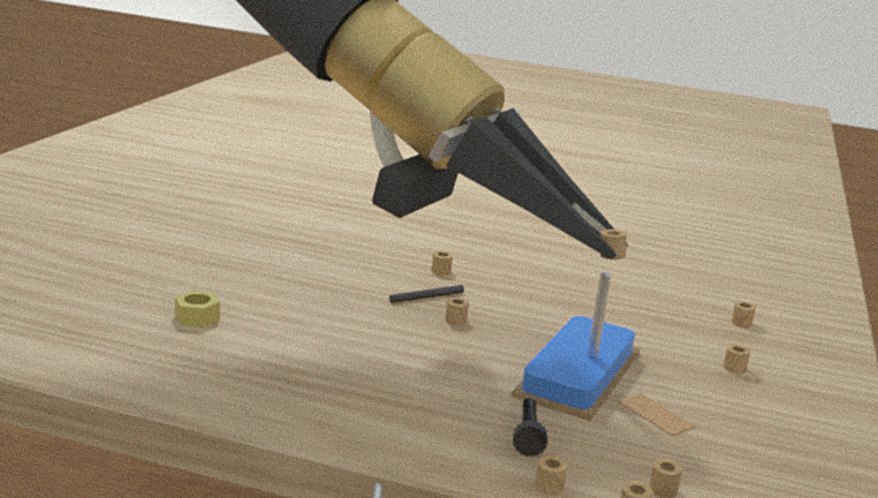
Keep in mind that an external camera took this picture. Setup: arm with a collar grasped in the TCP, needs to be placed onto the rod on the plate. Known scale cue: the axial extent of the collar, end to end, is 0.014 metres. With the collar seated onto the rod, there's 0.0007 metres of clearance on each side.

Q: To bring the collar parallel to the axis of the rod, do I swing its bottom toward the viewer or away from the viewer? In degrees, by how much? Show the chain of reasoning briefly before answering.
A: If it were straight, the collar would be seen about 70° from end-on
It's seen about 72° from end-on
Its tail end leans 72 - 70 = 2° away from the viewer, so its bottom points toward the viewer
=> Away, 2°
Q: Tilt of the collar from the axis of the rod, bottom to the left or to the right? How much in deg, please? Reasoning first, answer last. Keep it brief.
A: Bottom at [613, 256]
10 mm back along its center line: [613, 240]
If it were straight, that would be at [615, 240]
The difference has a component of 2.1 px to the left
At about 1.71 px/mm, that's 2.1 / 1.71 = 1.2 mm
Its tail end leans asin(1.2 / 10) = 7° that way, so its bottom points to the right
=> Right, 7°
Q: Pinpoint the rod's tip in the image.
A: [605, 272]
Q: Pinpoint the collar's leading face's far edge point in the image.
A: [613, 252]
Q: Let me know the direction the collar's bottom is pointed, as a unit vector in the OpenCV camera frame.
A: [0.01, 0.96, 0.29]
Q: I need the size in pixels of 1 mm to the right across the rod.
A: 1.7
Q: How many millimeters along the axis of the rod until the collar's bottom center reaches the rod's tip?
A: 11.8 mm
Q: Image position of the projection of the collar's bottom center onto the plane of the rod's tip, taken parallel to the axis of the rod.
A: [610, 274]
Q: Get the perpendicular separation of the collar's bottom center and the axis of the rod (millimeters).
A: 3.2 mm
